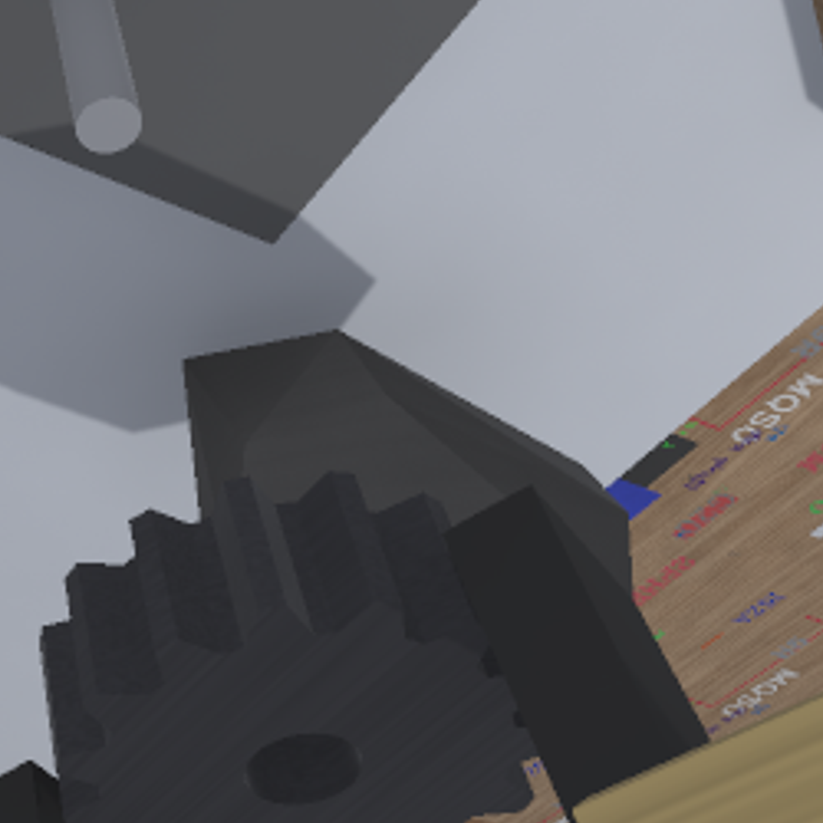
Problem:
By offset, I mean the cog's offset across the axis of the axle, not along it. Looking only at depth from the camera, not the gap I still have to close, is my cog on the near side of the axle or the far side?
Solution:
It's on the near side.
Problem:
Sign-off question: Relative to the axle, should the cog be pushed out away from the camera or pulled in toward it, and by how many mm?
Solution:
Out away from the camera, 2.6 mm
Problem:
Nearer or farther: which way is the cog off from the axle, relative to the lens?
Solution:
Nearer
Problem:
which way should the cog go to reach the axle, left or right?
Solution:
left
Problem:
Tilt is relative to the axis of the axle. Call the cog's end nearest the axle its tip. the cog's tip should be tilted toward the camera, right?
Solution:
yes
